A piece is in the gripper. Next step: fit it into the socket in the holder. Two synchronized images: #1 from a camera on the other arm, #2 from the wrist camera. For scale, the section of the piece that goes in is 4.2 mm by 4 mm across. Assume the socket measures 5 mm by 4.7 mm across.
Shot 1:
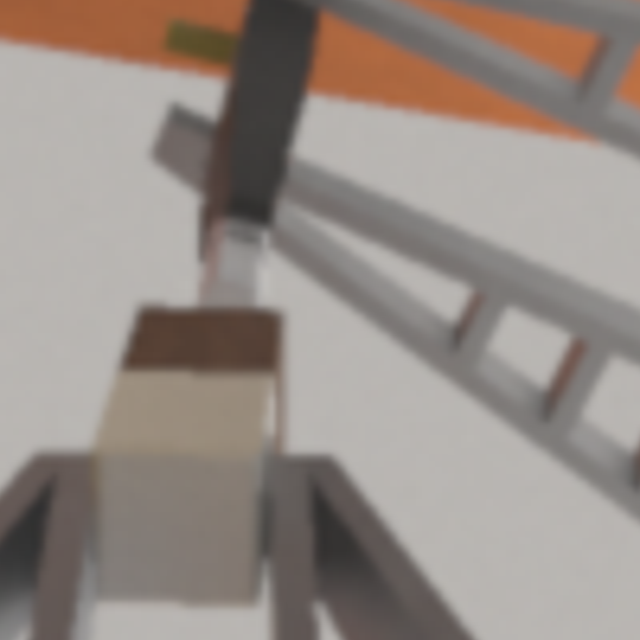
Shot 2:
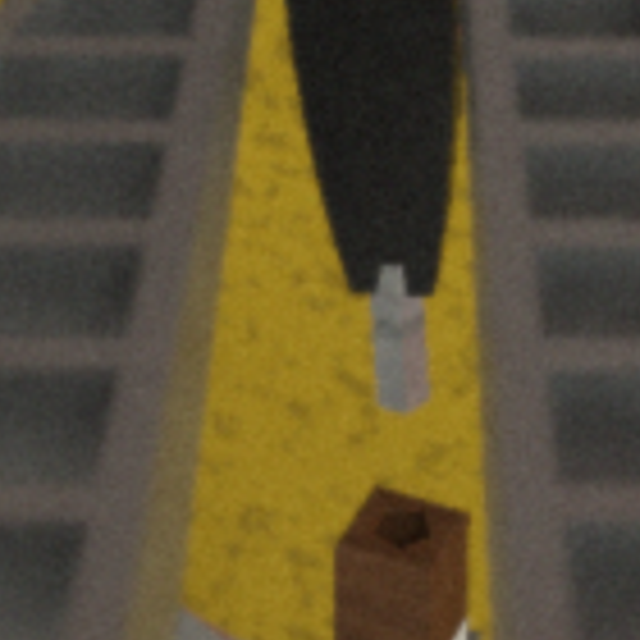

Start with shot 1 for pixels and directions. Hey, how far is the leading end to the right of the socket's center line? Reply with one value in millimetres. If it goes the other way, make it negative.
+0.1

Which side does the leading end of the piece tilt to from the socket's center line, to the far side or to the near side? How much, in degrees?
3.9 deg to the far side

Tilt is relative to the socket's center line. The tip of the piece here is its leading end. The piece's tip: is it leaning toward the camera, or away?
away

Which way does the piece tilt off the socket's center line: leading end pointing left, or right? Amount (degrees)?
1.8 deg right

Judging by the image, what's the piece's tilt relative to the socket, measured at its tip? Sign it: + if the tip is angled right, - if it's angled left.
1.8°

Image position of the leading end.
(230, 307)

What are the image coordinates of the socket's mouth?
(212, 376)

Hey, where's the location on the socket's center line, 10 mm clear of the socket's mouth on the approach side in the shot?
(225, 324)

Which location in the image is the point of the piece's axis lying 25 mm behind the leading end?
(250, 175)

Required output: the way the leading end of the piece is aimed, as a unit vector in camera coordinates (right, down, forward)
[-0.05, 0.45, -0.89]

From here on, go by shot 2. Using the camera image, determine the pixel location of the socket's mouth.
(402, 526)

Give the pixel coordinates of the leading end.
(402, 399)

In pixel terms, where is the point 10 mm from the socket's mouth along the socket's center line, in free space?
(403, 431)

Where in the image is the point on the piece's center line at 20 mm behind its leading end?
(388, 185)

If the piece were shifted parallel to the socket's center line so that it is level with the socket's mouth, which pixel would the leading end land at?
(401, 527)

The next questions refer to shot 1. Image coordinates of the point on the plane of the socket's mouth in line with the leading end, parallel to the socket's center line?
(213, 376)
